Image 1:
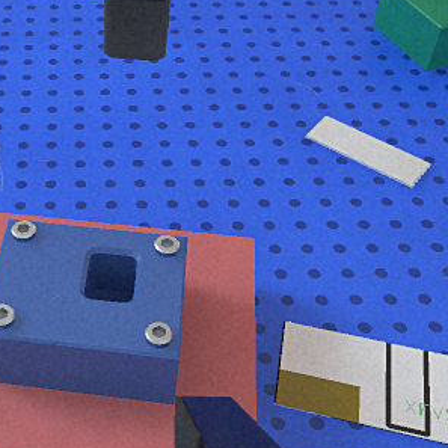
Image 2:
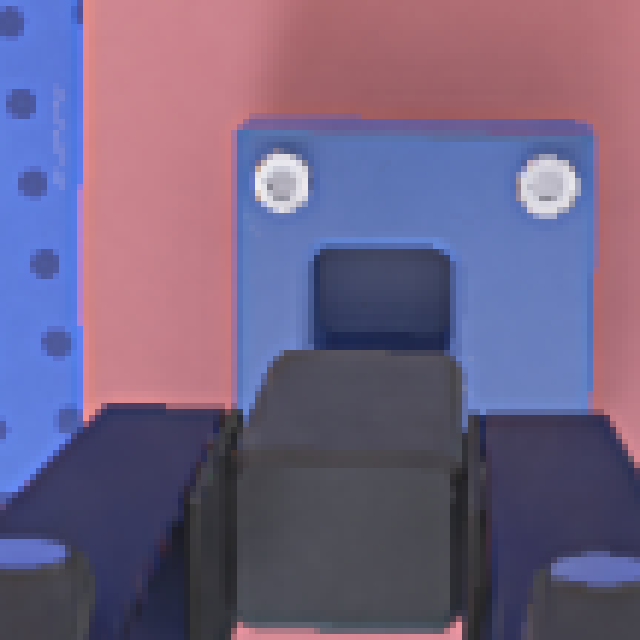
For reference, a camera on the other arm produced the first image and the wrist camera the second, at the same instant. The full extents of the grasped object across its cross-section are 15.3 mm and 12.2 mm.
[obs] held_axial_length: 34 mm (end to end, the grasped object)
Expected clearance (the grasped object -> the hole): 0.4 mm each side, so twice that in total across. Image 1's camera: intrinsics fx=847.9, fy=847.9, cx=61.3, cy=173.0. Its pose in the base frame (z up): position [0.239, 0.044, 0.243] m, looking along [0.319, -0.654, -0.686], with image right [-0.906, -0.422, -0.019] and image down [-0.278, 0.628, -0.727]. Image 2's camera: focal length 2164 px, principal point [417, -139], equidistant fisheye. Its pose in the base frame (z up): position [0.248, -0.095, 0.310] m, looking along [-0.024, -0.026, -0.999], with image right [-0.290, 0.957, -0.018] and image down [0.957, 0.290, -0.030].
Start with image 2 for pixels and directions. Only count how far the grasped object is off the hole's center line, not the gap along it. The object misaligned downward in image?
No
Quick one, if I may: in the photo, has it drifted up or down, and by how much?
Up, 3.7 mm
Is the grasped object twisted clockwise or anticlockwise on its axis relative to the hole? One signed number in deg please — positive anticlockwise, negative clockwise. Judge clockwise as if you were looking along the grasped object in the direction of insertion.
0
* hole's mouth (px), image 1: [111, 274]
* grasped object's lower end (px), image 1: [136, 40]
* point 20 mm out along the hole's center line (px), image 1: [112, 222]
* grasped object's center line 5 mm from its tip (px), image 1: [137, 19]
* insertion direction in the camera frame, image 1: [0.02, 0.73, 0.69]
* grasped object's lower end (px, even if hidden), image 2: [366, 424]
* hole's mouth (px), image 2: [381, 304]
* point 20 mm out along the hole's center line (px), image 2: [374, 337]
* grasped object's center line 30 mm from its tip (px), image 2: [346, 529]
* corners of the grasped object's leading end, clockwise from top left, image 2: [280, 358], [453, 361], [451, 489], [279, 485]
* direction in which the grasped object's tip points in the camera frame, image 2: [0.02, 0.03, 1.00]
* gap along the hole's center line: 75.2 mm
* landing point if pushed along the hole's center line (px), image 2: [393, 272]
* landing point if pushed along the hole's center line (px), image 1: [124, 279]
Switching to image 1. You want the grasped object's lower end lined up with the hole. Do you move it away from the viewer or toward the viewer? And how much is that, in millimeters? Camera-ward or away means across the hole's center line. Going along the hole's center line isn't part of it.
away, 1.6 mm
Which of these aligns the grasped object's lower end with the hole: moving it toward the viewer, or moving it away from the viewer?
away
